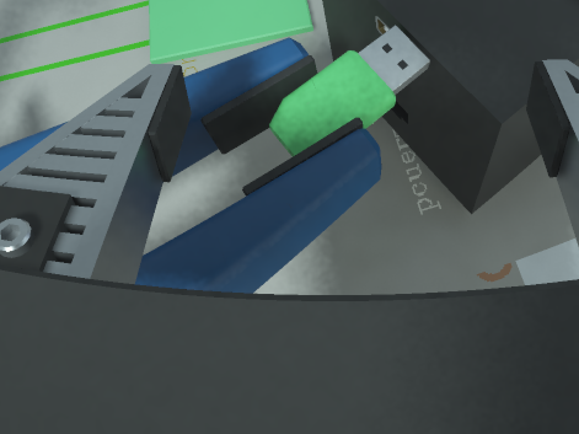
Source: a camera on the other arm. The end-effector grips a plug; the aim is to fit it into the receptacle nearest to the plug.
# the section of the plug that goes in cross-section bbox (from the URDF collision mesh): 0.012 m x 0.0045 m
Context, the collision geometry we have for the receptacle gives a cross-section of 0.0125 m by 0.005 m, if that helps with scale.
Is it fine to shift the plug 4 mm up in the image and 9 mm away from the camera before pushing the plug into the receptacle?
No. Swing the plug's rear end 3.0° up in the image, pivoting on its tip. Turn it 9.2° counterclockwise, as seen from its rear end. Then make that move, and push it straight in.

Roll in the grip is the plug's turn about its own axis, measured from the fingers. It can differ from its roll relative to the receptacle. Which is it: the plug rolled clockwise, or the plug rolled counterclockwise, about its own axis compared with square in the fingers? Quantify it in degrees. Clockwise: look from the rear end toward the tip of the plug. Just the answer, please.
clockwise, 9.2°

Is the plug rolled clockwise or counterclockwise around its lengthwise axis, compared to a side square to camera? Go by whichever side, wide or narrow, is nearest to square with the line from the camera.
counterclockwise

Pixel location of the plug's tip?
[412, 46]

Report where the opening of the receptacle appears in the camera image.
[393, 39]

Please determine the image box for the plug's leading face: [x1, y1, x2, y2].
[394, 24, 431, 68]

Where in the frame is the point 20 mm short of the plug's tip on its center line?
[345, 97]

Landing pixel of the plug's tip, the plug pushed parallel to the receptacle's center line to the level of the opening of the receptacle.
[413, 45]

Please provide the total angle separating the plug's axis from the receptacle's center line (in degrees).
3.4°
